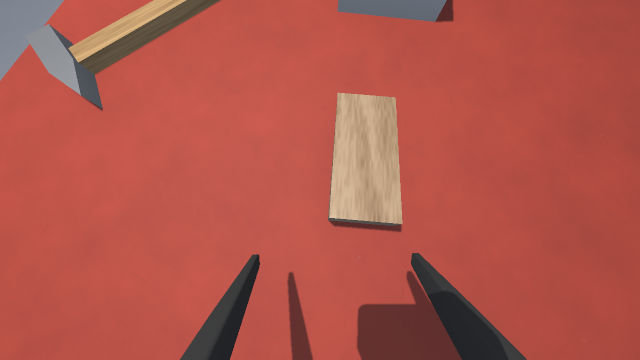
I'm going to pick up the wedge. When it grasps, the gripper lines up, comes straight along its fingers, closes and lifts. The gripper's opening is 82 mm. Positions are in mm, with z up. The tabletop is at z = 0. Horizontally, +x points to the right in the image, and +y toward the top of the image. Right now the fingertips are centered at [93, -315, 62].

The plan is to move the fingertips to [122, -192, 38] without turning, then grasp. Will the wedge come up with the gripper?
No
